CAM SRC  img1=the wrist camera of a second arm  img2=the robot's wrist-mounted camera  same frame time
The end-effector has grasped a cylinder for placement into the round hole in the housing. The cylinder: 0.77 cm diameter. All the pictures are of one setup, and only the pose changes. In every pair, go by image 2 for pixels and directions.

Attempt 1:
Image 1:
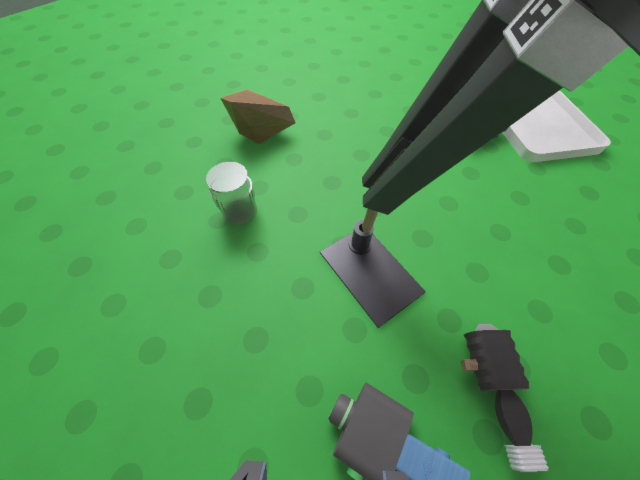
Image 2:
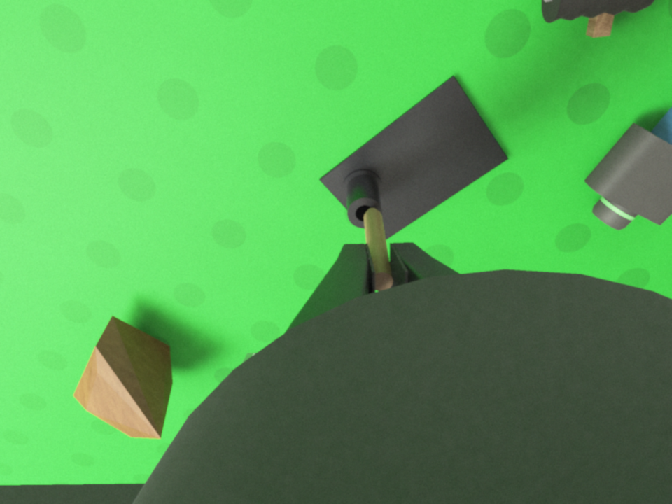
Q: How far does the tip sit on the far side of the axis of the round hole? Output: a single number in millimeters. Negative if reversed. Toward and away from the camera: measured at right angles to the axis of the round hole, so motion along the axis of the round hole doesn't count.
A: -0.9

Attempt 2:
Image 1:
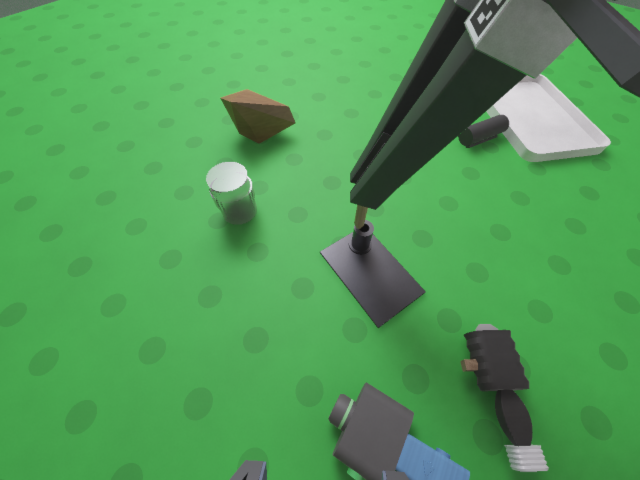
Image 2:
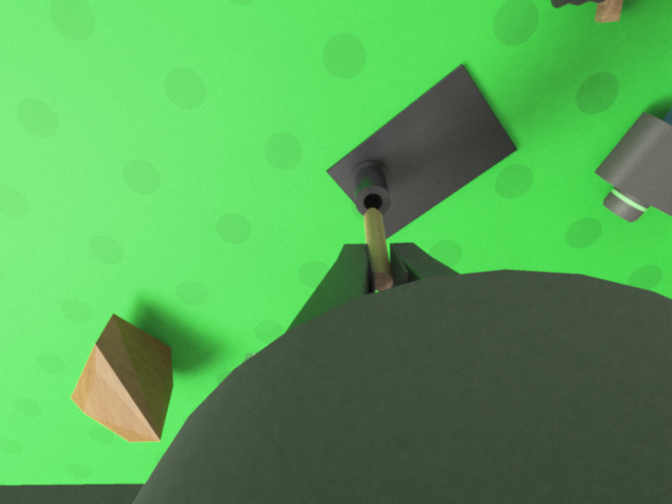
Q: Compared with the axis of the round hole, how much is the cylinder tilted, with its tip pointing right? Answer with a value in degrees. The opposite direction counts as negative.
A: 0.1
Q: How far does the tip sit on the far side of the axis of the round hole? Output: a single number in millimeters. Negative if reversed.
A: 4.3

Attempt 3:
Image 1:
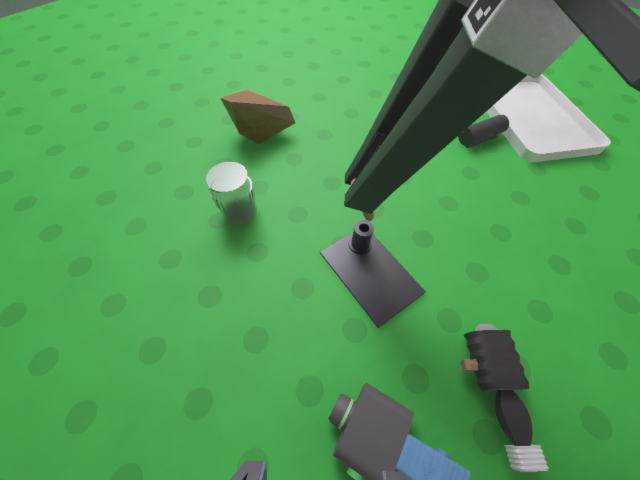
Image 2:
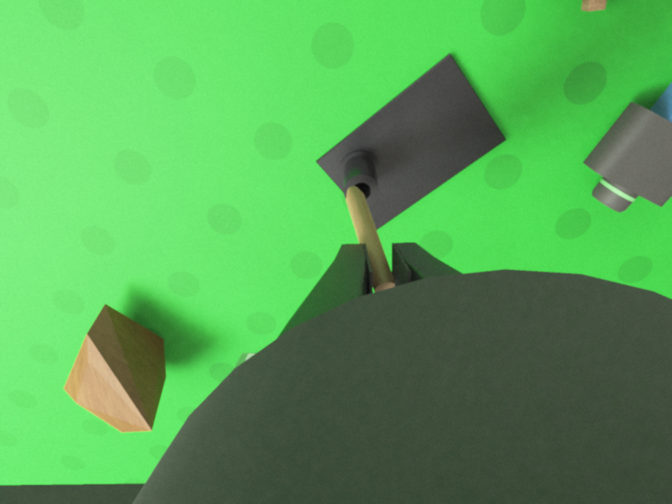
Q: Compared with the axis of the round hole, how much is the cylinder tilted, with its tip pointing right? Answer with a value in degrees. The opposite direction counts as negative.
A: -9.9
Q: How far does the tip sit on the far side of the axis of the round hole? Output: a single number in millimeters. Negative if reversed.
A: -3.9
